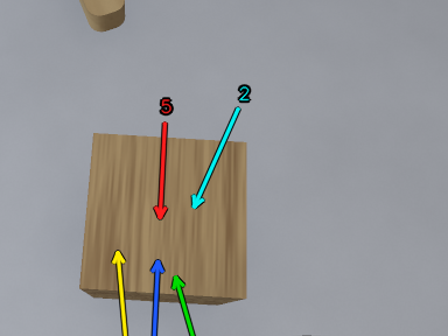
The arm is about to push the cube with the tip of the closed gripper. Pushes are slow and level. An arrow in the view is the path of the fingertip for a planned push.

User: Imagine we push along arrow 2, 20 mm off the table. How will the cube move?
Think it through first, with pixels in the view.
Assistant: The push goes from (238, 108) to (194, 206).
In the view, it goes mostly down.
The center of mass is at (162, 228).
The push's line passes right of the center of mass.
Pushing down, right of the center of mass, turns it clockwise.
Answer: It slides, and turns clockwise by about 10° (seen from above).
